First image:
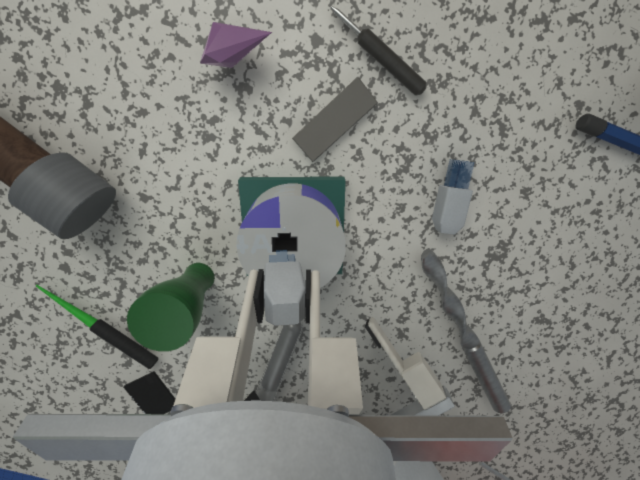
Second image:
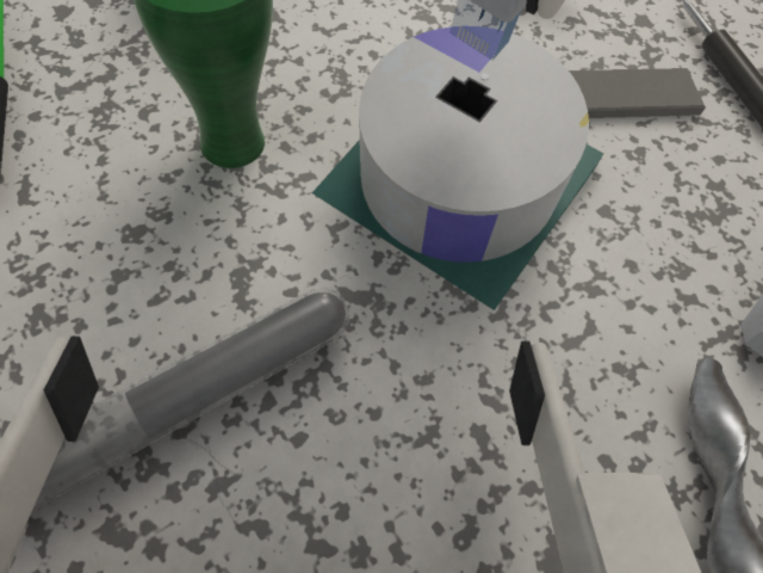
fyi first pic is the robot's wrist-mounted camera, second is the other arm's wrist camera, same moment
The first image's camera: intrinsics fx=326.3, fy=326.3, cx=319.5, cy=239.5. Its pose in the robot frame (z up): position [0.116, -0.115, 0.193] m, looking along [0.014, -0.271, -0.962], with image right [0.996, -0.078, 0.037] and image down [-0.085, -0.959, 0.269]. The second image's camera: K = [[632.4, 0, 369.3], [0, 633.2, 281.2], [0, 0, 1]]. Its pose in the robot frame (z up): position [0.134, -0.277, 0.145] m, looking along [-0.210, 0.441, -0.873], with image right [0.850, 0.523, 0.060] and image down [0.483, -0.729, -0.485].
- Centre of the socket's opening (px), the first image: (284,244)
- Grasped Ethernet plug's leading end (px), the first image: (281,260)
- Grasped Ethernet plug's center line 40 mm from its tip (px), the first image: (285,311)
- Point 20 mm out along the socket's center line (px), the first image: (281,261)
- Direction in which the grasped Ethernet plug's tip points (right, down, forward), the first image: [-0.14, -0.38, 0.91]
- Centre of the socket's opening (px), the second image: (466,99)
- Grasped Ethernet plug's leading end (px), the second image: (478,38)
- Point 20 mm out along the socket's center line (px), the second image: (478,38)
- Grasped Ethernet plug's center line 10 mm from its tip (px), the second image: (490,4)
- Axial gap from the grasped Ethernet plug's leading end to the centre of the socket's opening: 2.00 cm
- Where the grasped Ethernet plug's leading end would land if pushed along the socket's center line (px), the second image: (466,98)
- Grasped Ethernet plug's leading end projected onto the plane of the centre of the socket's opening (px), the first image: (284,244)
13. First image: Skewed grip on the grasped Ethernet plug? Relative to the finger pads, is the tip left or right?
Left
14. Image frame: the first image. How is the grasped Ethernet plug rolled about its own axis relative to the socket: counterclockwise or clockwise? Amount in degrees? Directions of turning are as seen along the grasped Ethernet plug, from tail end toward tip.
Clockwise, 1 degree
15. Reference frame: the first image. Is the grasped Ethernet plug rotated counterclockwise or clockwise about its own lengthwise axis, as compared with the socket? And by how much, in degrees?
Clockwise, 1 degree
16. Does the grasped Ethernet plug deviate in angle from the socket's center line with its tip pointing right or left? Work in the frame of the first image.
Left
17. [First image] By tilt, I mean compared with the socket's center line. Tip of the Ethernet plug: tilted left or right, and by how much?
Left by 6°
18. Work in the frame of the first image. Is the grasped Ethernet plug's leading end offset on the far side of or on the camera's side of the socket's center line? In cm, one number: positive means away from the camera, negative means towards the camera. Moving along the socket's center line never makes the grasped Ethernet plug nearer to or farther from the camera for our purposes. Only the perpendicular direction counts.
-0.01
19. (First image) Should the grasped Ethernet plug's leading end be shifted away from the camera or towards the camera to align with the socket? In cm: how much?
Away, 0.01 cm
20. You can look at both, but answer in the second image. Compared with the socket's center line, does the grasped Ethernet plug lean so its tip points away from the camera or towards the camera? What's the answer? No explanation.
Away
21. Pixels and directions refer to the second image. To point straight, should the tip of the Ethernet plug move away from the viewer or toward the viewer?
toward
